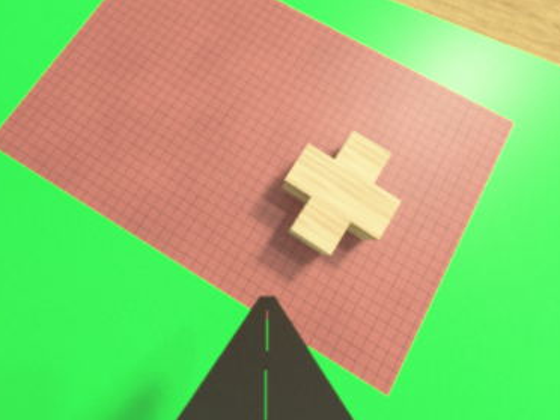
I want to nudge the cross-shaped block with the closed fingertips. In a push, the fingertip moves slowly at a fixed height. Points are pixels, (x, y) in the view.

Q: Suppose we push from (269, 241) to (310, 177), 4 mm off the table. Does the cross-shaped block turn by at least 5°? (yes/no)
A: yes
